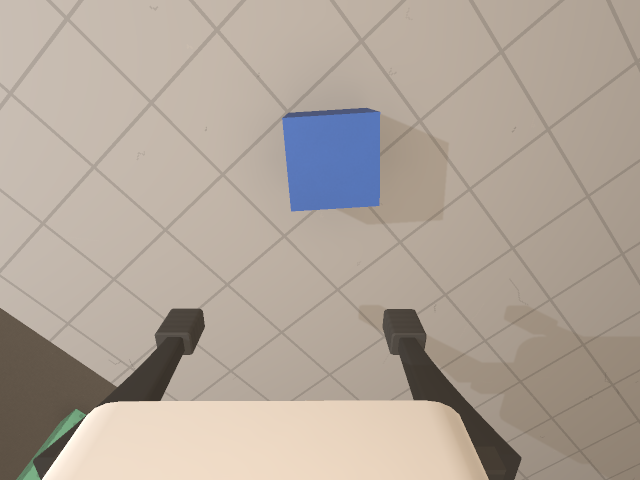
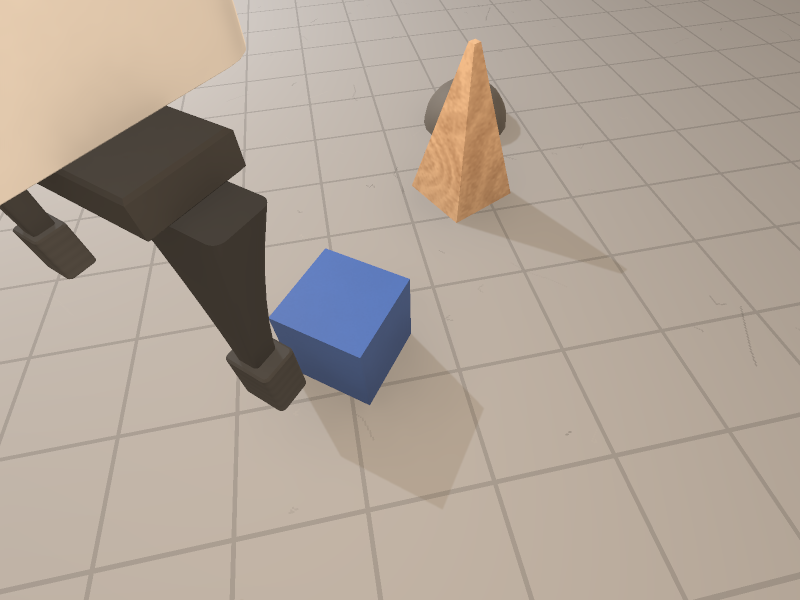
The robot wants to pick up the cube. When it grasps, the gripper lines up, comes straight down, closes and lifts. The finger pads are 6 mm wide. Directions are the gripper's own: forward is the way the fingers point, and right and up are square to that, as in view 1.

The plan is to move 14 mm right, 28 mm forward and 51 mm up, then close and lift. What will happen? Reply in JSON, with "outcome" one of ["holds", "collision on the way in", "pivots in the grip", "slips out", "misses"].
{"outcome": "misses"}

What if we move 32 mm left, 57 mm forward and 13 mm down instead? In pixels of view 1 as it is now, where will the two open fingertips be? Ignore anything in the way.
(175, 273) and (299, 274)

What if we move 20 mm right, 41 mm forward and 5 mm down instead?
(272, 276) and (407, 276)

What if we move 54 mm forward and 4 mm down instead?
(235, 260) and (362, 261)

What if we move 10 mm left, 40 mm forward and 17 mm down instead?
(210, 298) and (343, 298)

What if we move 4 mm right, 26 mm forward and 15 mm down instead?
(233, 310) and (377, 311)

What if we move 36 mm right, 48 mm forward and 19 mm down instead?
(307, 293) and (433, 294)

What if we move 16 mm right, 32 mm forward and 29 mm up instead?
(258, 212) and (414, 214)

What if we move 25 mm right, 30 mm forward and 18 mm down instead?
(282, 313) and (421, 313)
